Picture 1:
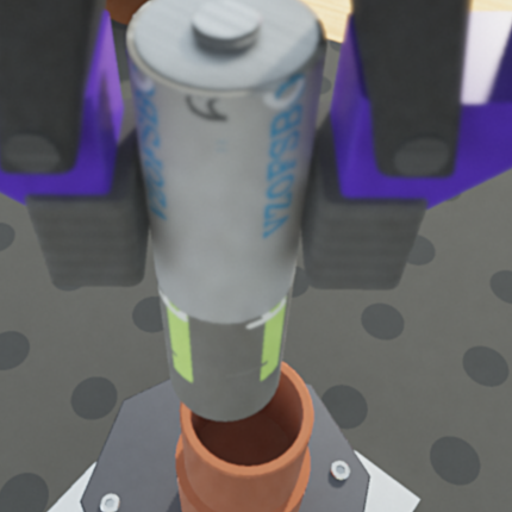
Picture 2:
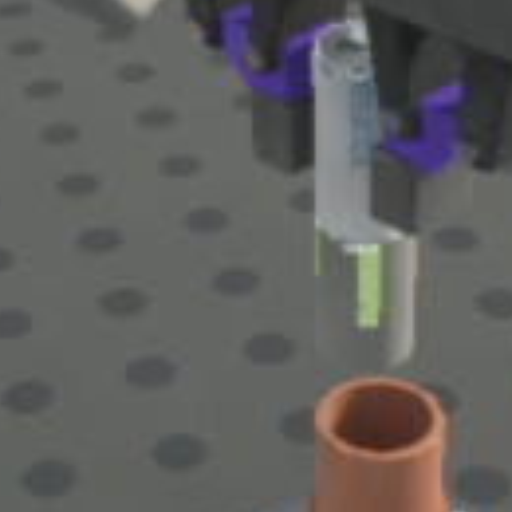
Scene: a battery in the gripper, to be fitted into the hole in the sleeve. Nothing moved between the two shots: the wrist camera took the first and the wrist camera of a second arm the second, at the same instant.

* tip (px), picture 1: (224, 369)
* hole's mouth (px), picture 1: (246, 409)
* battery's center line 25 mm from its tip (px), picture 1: (225, 283)
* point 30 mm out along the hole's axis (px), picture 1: (252, 325)
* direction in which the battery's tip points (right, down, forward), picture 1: [0.01, 0.63, 0.77]
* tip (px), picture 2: (364, 344)
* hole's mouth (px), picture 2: (379, 416)
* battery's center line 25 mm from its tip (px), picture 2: (365, 236)
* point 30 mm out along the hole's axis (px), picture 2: (380, 293)
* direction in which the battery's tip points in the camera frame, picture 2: [0.07, 0.84, 0.53]
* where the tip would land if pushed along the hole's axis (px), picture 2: (364, 407)
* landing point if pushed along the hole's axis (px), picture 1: (224, 408)
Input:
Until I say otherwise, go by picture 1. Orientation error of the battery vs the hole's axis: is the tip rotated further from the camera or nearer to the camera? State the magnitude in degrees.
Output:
1° nearer
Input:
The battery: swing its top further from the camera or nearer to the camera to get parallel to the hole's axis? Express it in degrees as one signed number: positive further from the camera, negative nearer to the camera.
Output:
-1
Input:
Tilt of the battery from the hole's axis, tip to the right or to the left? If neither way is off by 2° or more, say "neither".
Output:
neither
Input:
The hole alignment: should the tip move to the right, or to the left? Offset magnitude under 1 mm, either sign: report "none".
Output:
right
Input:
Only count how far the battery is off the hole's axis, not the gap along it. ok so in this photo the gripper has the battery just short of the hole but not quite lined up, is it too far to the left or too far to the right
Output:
too far to the left
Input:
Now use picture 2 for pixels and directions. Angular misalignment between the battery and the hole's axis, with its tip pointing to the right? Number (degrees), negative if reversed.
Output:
0
